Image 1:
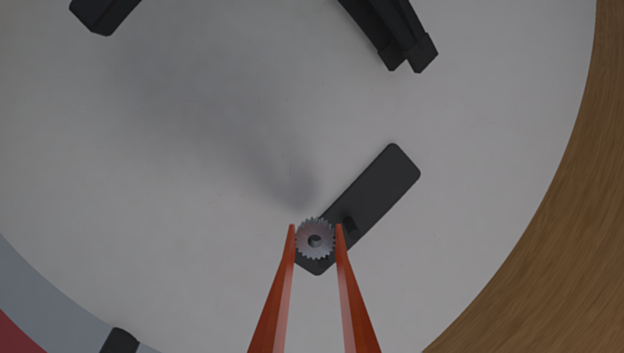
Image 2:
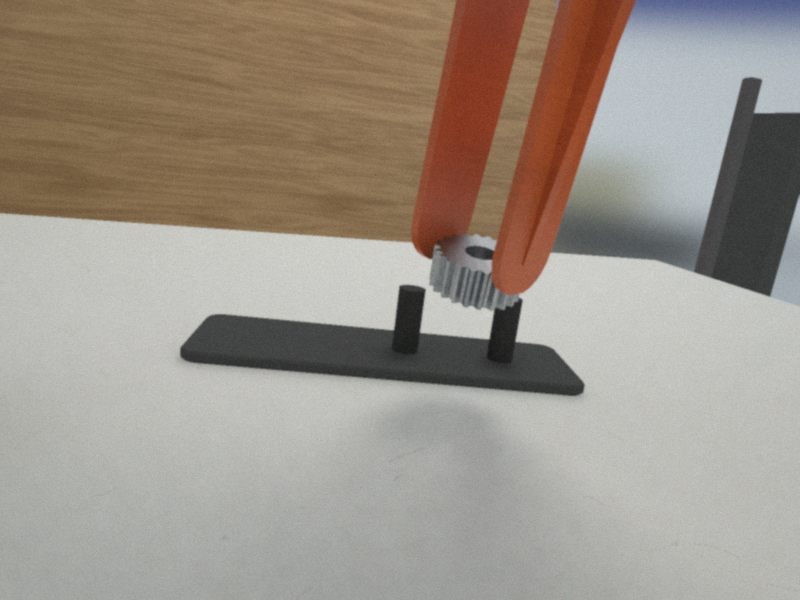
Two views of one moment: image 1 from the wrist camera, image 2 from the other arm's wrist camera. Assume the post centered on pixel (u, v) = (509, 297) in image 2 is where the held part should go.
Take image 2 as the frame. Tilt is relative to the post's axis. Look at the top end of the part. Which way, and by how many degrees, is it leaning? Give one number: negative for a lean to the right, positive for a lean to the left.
-4°
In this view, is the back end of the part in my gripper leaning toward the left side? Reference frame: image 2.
No
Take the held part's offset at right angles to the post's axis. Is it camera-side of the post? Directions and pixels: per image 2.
Yes.
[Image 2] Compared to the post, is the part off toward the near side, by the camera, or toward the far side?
Toward the near side, 29.7 mm.
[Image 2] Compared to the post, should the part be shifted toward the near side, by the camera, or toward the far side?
Toward the far side, 29.7 mm.
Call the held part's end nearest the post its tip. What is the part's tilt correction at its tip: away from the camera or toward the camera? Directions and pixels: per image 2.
The tip needs 14° toward the camera.
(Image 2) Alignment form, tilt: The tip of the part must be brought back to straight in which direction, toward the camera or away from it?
The tip must be brought back 14° toward the camera.
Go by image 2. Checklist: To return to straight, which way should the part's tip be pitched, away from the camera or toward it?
The tip should be pitched 14° toward the camera.
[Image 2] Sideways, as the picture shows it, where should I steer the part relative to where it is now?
Further right
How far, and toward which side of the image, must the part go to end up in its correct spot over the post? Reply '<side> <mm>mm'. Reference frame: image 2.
right 11.1mm
